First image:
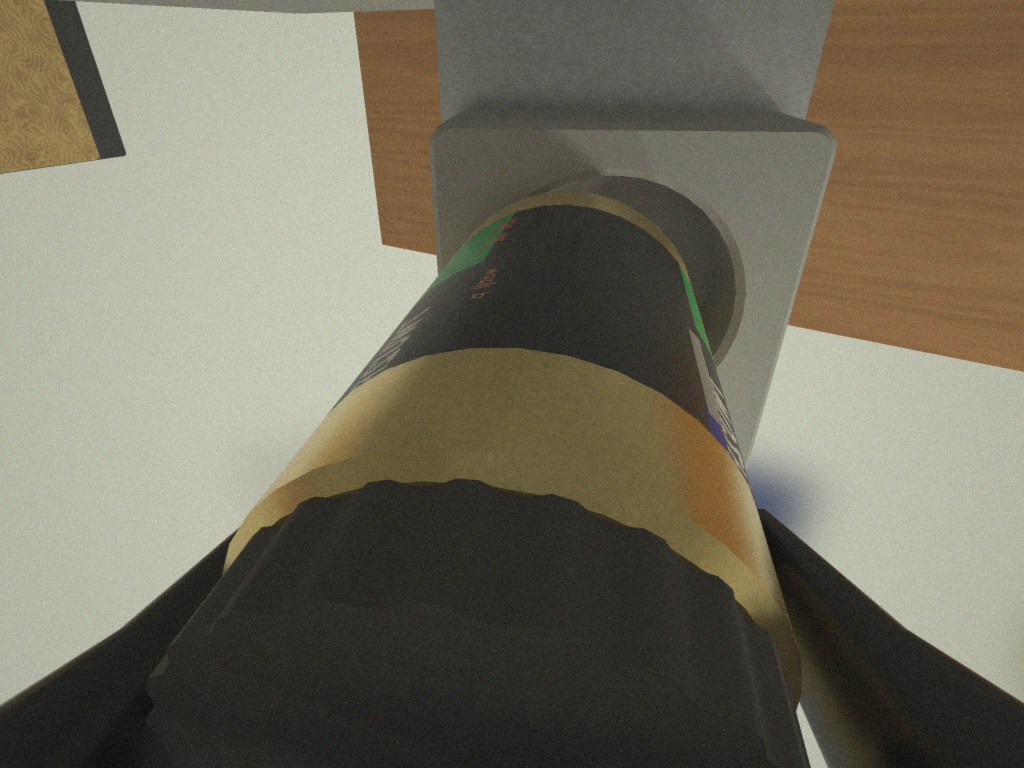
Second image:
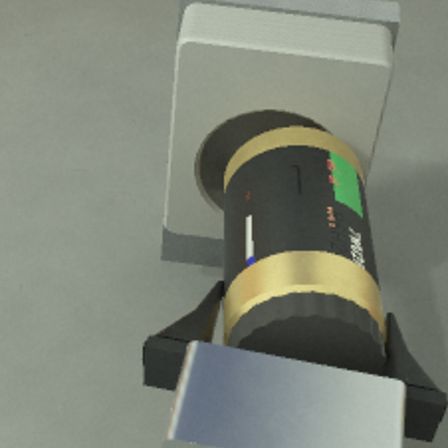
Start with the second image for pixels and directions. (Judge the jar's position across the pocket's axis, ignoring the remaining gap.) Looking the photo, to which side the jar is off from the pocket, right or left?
Right
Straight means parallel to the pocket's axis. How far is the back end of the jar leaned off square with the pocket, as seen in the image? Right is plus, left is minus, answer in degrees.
5°
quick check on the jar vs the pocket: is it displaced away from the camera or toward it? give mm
away from the camera, 0.7 mm
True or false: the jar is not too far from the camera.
False
